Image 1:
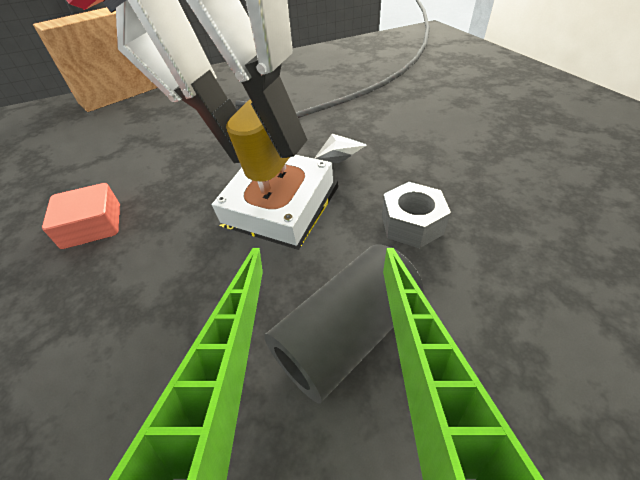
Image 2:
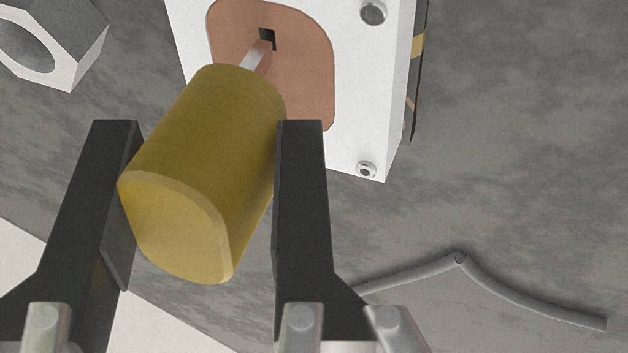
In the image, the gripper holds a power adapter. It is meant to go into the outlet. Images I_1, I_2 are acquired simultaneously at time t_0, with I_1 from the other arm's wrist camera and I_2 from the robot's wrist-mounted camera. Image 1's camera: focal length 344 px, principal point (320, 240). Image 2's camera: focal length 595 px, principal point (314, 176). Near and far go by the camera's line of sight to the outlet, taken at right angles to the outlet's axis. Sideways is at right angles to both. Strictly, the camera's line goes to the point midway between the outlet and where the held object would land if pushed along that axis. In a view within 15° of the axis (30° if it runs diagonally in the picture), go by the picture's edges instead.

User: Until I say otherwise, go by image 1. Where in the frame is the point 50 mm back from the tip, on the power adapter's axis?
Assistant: (255, 117)
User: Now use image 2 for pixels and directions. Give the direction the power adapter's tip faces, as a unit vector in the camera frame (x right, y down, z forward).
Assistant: [0.33, -0.72, 0.61]
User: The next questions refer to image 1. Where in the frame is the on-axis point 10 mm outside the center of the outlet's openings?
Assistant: (271, 173)
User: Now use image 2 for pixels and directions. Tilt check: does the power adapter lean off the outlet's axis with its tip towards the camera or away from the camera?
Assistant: Away
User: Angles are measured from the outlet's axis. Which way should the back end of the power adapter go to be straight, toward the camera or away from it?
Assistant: Away from the camera, by 2°.
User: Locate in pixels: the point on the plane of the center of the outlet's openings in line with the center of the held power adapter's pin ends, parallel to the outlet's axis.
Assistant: (272, 75)
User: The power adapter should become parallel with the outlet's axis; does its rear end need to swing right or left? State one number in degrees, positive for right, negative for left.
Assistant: -1
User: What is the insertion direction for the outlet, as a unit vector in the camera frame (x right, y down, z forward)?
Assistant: [0.35, -0.73, 0.59]
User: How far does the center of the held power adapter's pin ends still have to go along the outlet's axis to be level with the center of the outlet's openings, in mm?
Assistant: 2.8 mm
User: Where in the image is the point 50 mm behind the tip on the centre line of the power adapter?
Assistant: (181, 225)
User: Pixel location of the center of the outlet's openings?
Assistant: (271, 72)
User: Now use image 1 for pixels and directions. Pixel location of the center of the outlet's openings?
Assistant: (274, 184)
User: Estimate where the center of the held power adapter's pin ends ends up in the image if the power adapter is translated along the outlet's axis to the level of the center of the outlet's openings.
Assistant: (275, 183)
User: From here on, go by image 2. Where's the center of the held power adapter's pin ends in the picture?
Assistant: (268, 82)
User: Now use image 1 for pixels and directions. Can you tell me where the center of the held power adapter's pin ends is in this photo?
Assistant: (274, 180)
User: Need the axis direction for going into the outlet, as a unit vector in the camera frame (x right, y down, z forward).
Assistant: [0.09, 0.61, 0.79]
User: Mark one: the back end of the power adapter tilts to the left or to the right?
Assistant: left
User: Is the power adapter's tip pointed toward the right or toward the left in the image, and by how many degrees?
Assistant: Toward the right, 2°
